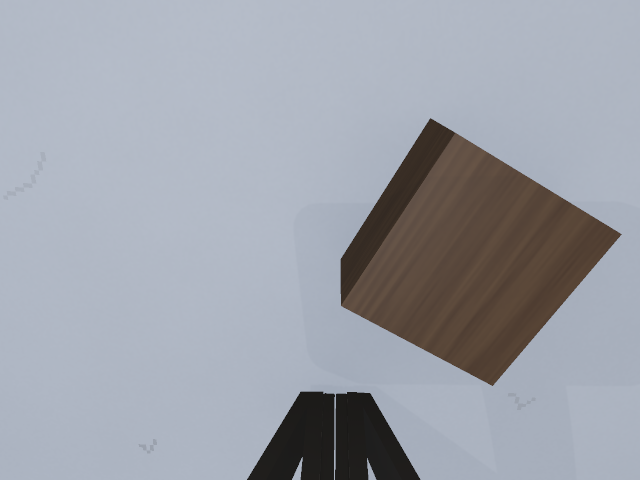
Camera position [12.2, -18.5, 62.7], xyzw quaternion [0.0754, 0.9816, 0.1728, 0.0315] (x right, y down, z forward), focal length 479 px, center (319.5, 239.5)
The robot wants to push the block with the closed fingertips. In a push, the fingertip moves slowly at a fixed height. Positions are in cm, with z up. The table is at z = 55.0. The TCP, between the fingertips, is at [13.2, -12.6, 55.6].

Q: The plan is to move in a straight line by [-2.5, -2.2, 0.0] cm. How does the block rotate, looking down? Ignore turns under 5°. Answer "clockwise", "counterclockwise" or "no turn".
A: counterclockwise

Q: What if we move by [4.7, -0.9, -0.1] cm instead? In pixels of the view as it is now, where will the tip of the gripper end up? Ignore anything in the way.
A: [79, 392]
